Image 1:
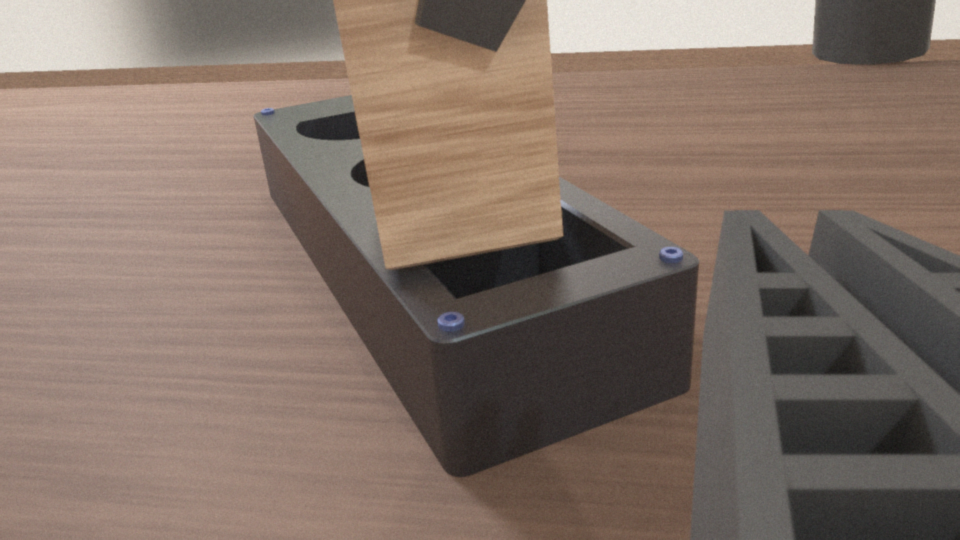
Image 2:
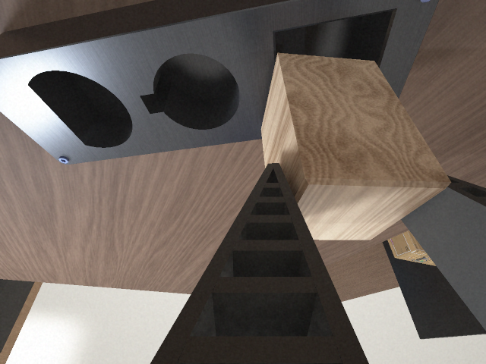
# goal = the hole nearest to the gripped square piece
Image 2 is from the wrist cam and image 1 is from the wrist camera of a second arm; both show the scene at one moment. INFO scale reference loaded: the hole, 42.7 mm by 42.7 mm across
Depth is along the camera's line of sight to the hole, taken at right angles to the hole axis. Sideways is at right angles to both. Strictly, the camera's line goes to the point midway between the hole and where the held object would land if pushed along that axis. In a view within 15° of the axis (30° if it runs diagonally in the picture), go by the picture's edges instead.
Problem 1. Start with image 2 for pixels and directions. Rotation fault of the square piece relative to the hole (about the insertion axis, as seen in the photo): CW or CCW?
CW

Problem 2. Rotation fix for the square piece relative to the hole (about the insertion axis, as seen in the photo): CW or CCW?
CCW

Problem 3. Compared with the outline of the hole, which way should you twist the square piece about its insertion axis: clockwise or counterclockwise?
Twist it counterclockwise.

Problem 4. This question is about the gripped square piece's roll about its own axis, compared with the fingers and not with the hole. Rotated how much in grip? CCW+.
-6°

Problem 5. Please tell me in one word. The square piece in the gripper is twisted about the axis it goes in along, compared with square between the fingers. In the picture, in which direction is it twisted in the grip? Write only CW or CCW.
CW

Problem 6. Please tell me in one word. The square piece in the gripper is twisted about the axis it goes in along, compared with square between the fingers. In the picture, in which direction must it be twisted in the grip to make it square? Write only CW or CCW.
CCW

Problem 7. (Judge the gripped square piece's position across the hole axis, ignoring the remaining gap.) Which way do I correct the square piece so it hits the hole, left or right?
right

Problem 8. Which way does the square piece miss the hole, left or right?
left

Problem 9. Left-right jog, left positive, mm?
-9.4 mm

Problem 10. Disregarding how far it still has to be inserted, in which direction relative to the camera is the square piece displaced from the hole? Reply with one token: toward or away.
away

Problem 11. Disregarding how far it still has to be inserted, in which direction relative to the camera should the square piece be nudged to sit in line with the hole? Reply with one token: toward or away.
toward

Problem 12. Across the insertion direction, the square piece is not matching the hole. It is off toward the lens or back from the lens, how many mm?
Back from the lens, 4.4 mm.

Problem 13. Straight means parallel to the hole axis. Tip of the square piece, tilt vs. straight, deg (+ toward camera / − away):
3°
